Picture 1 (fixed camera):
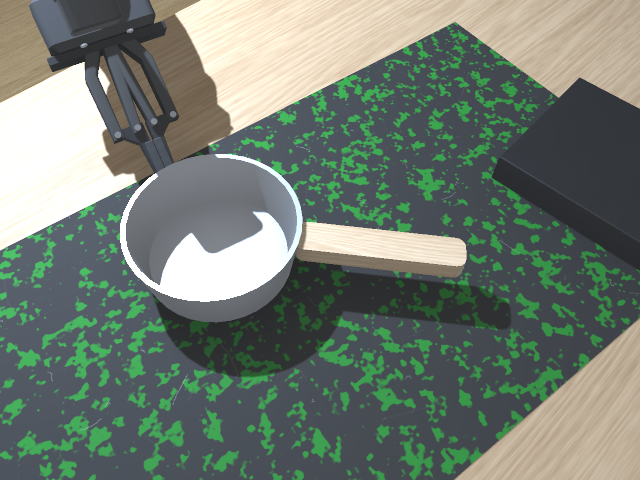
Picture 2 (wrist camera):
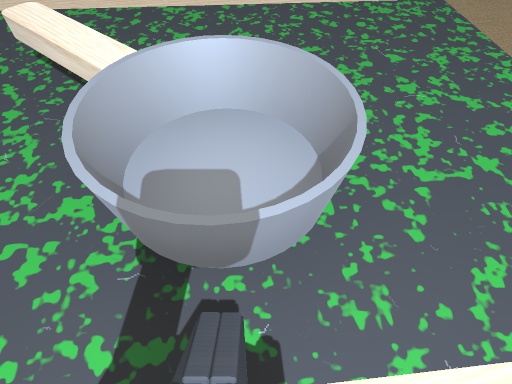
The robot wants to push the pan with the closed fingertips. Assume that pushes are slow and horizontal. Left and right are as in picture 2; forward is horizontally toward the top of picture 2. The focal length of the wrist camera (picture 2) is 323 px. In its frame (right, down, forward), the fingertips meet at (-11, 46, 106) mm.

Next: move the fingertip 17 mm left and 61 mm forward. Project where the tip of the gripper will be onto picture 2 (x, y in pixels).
(193, 188)

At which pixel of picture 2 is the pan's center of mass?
(208, 142)

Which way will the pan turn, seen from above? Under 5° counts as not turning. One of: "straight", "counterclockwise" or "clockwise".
clockwise

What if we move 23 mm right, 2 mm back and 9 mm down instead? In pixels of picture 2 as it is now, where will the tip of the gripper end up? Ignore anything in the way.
(288, 346)
